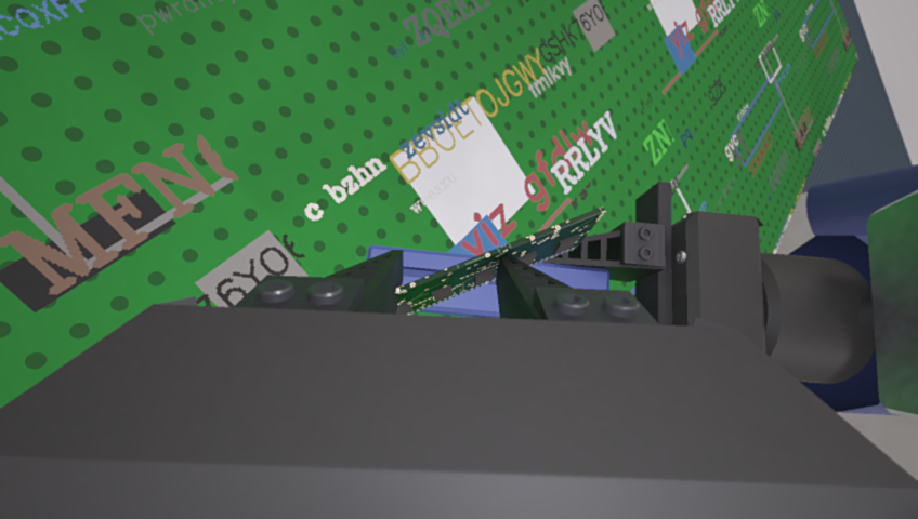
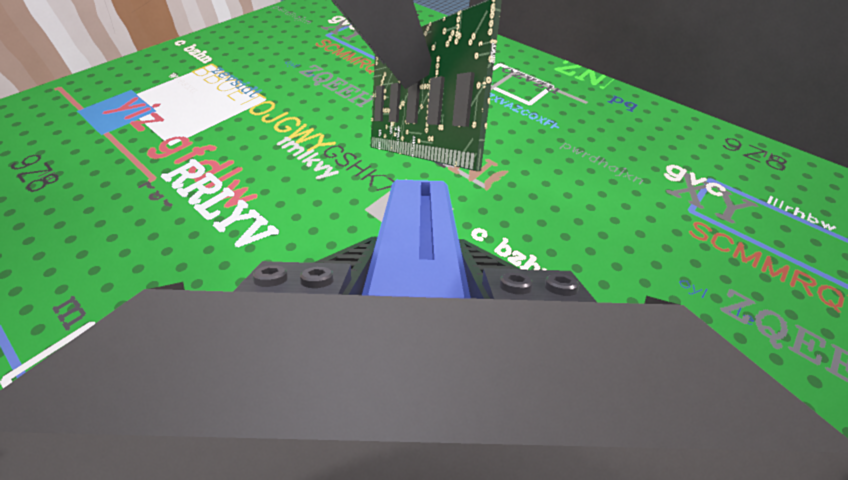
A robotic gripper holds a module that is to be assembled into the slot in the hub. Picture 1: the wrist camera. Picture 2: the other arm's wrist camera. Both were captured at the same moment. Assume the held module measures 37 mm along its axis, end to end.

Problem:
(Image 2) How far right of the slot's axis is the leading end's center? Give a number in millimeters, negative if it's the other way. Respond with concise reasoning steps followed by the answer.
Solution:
Leading end at (412, 156), slot at (425, 210)
Gap along the axis ≈ 18.2 mm
Pushed straight in, it lands at (411, 212)
Its miss has a component of 14.8 px left
Scale that way ≈ 3.02 px/mm
Offset = 14.8 / 3.02 = 4.9 mm
So: -4.9

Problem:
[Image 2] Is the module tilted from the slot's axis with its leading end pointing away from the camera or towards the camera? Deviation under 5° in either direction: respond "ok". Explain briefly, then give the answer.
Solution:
If it were straight, the module would be seen about 79° from end-on
It's seen about 86° from end-on
Its rear end leans 86 - 79 = 7° away from the camera, so its leading end points towards the camera
So: towards

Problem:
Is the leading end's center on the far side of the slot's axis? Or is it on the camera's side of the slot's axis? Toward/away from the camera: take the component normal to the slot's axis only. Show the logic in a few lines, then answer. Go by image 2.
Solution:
Leading end at (412, 156), slot at (425, 210)
Gap along the axis ≈ 18.2 mm
Pushed straight in, it lands at (411, 212)
Its miss has a component of 1.6 px towards the camera
Scale that way ≈ 0.98 px/mm
Offset = 1.6 / 0.98 = 1.6 mm
So: camera's side

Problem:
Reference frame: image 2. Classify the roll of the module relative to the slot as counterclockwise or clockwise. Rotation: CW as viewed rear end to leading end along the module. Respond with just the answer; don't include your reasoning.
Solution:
counterclockwise

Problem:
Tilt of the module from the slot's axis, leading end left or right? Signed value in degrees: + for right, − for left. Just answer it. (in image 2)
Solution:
-3

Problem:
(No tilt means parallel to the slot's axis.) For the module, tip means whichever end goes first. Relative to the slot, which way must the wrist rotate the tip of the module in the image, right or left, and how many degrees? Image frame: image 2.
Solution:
Right, 3 degrees

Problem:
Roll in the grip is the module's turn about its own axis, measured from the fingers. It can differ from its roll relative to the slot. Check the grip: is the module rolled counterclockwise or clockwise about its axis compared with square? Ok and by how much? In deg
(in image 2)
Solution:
counterclockwise, 24°
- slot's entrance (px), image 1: (471, 277)
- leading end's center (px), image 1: (480, 284)
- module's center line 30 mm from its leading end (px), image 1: (482, 263)
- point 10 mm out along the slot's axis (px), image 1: (474, 273)
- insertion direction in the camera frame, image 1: [-0.09, 0.20, 0.98]
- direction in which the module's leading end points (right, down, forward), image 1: [0.03, 0.26, 0.97]
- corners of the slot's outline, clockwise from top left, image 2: (420, 181), (430, 182), (434, 259), (418, 259)
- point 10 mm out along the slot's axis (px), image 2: (427, 181)
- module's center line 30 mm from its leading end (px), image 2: (420, 52)
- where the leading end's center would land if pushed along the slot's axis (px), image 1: (474, 290)
